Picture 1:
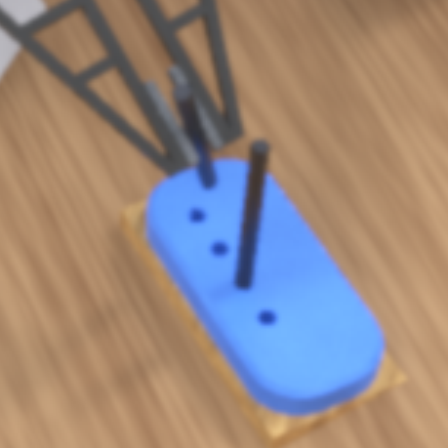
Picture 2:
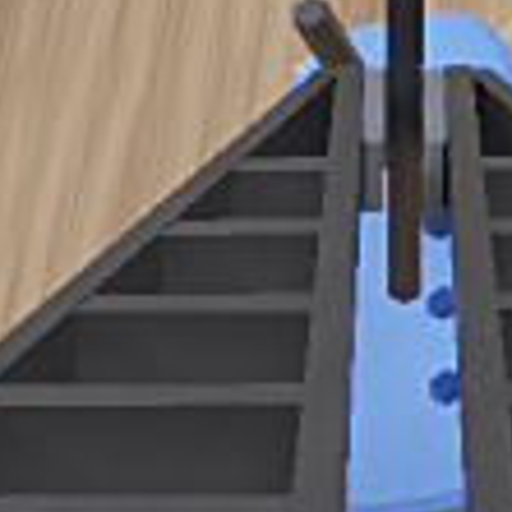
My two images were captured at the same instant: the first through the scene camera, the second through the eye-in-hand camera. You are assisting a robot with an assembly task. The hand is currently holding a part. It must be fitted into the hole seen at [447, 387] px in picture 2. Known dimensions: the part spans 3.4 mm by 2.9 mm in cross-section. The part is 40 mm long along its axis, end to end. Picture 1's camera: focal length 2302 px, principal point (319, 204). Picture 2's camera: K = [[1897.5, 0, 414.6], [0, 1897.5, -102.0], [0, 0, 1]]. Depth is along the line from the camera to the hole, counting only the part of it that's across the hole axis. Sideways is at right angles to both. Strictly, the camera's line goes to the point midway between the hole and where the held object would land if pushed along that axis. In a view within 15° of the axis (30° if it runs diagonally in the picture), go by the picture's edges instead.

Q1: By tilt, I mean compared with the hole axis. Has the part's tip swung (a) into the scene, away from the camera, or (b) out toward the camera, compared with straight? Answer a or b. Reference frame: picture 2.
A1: b
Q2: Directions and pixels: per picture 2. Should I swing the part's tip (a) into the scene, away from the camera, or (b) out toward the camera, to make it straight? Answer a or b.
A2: a
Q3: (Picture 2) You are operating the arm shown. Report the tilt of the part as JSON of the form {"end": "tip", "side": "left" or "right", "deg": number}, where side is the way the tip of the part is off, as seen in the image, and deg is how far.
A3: {"end": "tip", "side": "left", "deg": 21.9}
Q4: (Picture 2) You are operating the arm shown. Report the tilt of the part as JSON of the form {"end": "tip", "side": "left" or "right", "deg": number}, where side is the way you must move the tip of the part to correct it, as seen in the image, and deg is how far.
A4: {"end": "tip", "side": "right", "deg": 21.9}
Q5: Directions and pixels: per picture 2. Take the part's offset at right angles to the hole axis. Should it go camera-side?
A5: Yes.
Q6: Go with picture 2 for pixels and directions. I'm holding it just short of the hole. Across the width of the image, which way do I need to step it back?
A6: To the left.
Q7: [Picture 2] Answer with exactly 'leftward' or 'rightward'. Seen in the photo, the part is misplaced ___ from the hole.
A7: rightward
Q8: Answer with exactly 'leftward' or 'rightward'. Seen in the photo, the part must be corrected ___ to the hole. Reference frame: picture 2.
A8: leftward
